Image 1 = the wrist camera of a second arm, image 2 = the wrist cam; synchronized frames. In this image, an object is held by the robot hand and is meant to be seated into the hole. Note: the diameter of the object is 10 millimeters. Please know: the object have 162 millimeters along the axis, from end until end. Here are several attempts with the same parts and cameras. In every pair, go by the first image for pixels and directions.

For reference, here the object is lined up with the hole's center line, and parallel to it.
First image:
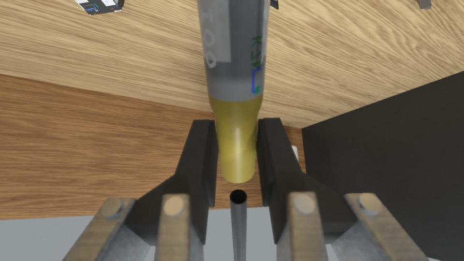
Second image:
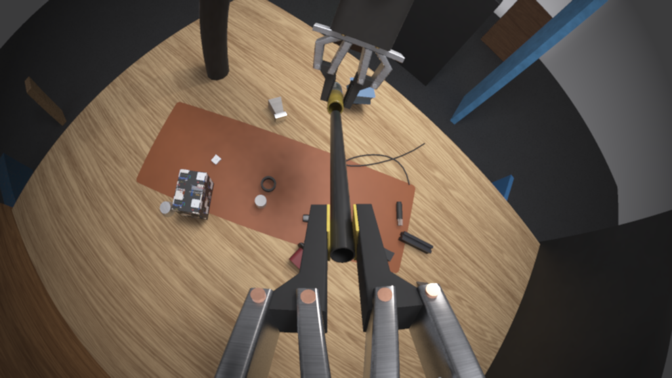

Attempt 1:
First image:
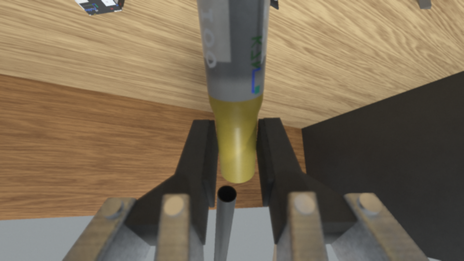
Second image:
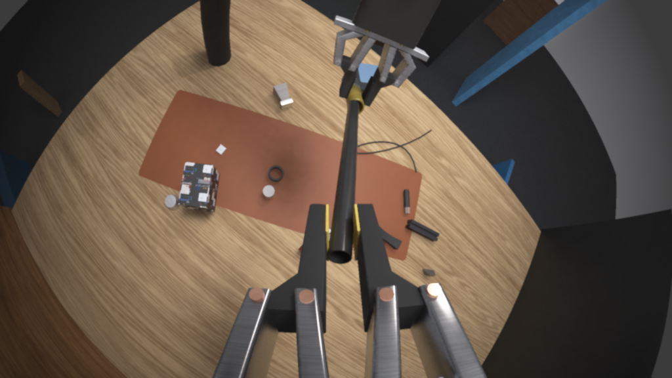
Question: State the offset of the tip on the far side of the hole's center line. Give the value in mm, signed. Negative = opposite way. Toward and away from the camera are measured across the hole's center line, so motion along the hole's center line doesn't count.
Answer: -5
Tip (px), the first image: (227, 193)
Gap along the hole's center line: 12 mm

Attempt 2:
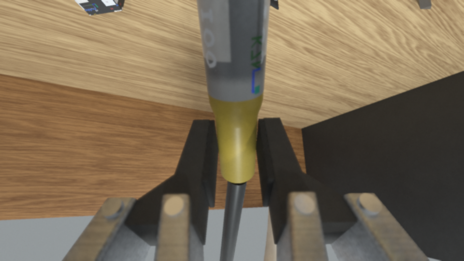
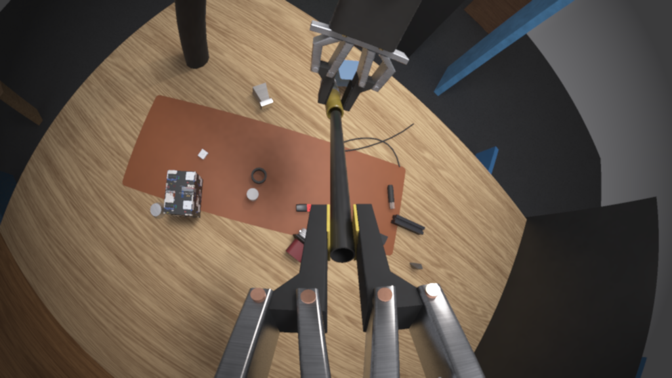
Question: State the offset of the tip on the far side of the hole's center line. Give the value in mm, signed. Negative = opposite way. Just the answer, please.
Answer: 0
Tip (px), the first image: (237, 177)
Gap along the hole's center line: 6 mm

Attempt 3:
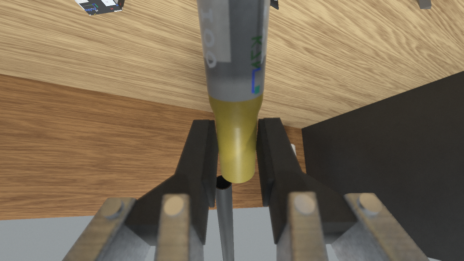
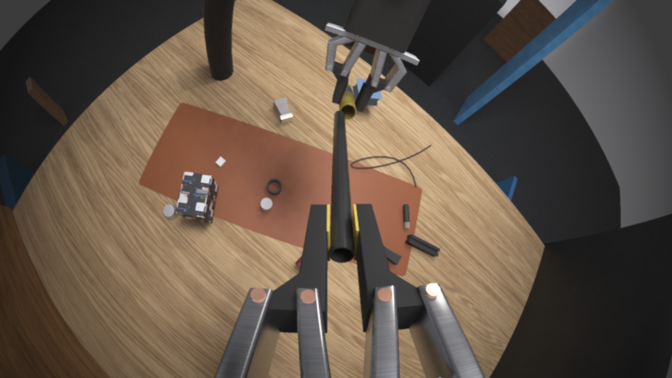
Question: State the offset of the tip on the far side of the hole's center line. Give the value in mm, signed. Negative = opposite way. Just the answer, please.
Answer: 3
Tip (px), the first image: (222, 182)
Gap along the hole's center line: 12 mm
